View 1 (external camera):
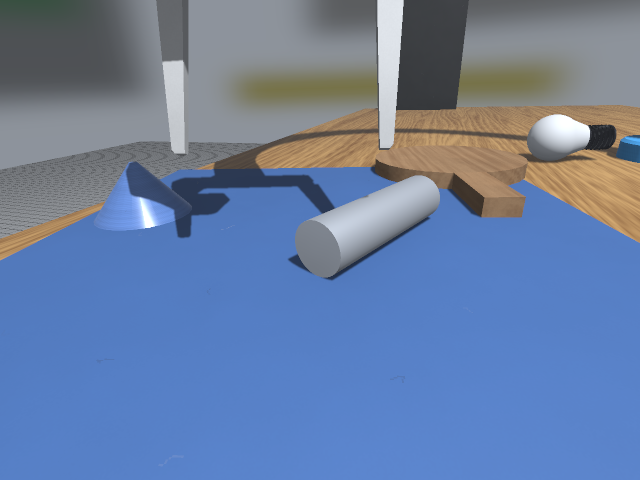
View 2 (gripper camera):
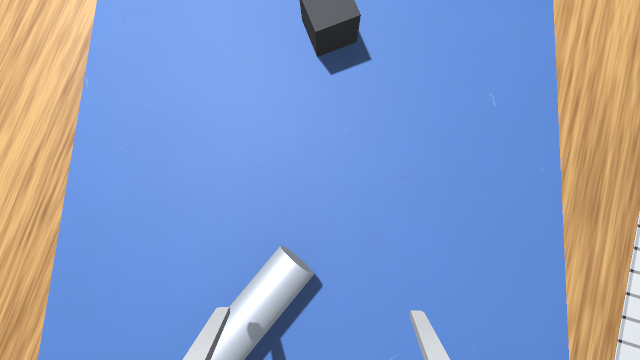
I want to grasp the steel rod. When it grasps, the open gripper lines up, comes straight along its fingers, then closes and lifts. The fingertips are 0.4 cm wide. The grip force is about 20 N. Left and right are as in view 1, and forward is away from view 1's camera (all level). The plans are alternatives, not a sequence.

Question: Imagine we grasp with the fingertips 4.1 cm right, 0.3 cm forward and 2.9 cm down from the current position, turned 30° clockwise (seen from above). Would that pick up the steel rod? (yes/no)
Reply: no

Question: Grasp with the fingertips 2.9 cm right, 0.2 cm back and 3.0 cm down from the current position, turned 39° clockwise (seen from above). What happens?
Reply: It slips out of the fingers as they lift.

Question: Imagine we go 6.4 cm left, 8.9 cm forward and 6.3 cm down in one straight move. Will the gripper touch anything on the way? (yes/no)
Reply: yes
